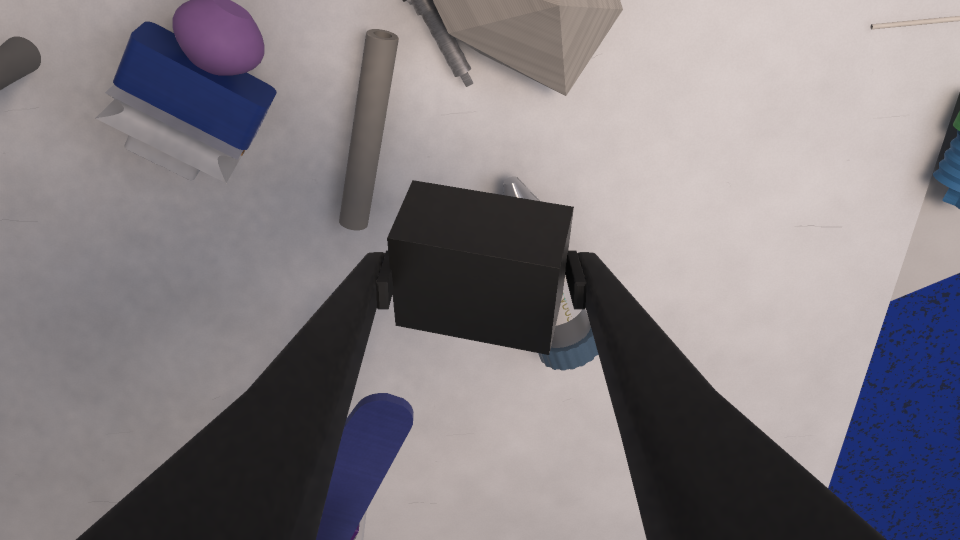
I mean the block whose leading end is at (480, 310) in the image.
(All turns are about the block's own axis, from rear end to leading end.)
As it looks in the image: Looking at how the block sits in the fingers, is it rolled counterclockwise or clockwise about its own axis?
Clockwise
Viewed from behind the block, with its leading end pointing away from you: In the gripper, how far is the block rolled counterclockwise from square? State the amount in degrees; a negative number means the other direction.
-13
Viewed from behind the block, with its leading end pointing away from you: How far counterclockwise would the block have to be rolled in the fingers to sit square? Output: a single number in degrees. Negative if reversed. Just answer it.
13
